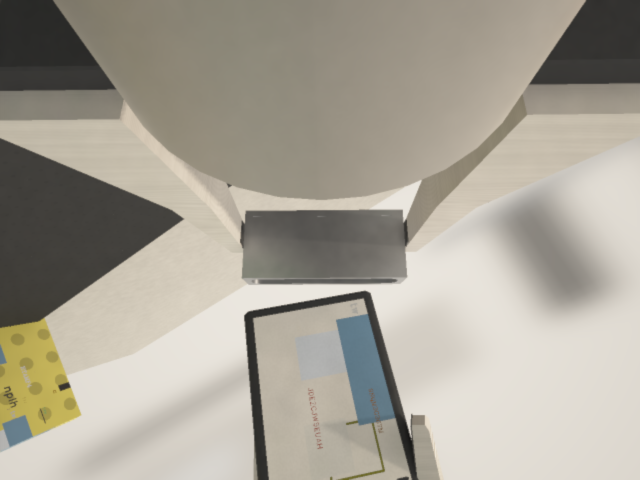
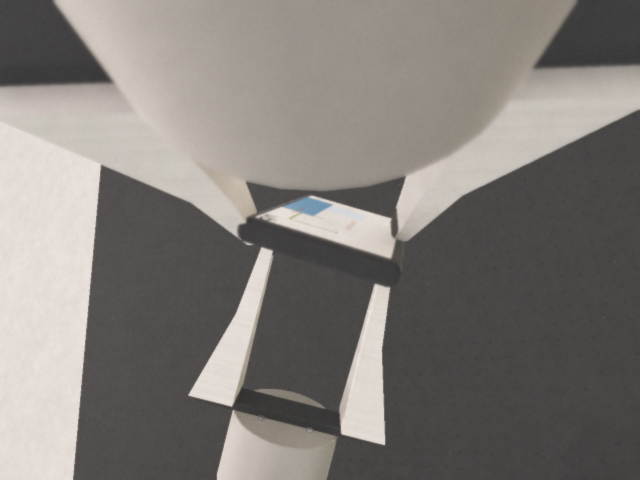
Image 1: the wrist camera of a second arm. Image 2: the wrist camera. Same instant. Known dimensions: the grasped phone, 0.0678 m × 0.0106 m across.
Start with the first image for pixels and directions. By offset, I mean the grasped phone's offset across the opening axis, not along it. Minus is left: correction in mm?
8.2 mm
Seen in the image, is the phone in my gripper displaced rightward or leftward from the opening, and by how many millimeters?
Leftward, 8.2 mm
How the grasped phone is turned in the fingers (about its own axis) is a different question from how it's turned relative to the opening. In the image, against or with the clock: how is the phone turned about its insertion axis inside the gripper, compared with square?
with the clock
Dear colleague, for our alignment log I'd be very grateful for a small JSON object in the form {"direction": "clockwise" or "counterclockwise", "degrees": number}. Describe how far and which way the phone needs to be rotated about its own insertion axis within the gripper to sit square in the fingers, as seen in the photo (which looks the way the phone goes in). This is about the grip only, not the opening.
{"direction": "counterclockwise", "degrees": 16}
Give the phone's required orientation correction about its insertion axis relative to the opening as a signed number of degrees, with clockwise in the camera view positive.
-2°
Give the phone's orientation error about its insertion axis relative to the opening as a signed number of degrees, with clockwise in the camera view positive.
2°
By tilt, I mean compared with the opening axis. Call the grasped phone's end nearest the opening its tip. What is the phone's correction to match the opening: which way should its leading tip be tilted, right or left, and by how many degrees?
Right, 10 degrees
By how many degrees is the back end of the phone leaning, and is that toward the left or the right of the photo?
10°, toward the right.
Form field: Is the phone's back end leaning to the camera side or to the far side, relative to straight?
The back end leans 16° to the camera side.
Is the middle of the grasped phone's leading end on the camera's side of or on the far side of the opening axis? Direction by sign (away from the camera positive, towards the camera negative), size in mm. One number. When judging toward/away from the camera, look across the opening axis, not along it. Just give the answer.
25.4
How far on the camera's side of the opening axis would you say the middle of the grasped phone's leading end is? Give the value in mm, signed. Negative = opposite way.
-25.4
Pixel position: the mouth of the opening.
[324, 281]
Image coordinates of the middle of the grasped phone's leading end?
[307, 303]
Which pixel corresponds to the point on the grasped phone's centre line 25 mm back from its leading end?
[316, 349]
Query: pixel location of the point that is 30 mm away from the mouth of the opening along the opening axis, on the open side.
[324, 347]
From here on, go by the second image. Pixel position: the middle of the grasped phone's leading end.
[354, 215]
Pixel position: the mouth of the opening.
[330, 250]
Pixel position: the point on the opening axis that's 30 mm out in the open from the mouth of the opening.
[332, 250]
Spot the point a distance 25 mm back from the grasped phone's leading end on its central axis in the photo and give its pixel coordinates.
[347, 221]
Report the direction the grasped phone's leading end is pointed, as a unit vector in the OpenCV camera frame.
[0.24, -0.20, 0.95]
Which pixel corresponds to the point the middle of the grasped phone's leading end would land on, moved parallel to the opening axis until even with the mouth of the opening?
[353, 216]
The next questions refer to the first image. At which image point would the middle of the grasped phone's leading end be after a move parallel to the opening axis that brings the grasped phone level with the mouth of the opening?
[308, 290]
